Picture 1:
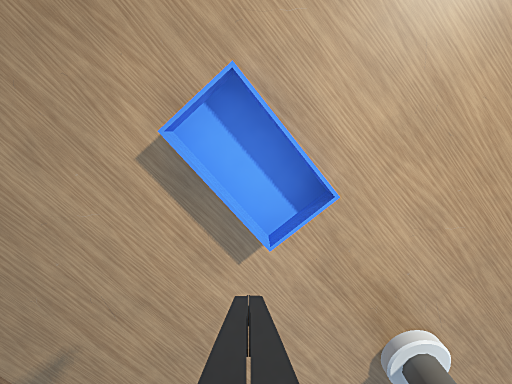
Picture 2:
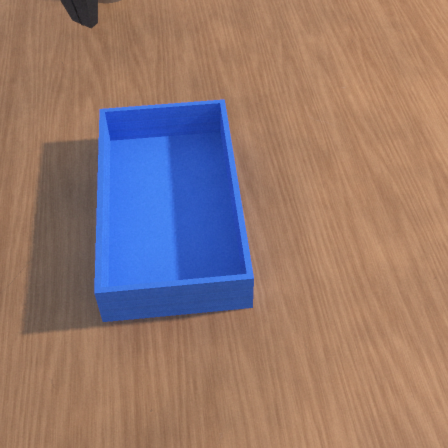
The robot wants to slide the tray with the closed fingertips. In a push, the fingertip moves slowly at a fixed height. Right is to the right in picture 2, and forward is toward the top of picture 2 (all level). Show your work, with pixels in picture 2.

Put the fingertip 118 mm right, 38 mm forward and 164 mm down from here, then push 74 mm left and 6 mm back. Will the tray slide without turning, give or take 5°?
Center of mass: (170, 205)
Path: (296, 192) to (193, 199)
The line of the push goes through the center of mass.
That leaves almost no lever to turn it.
Answer: Yes.
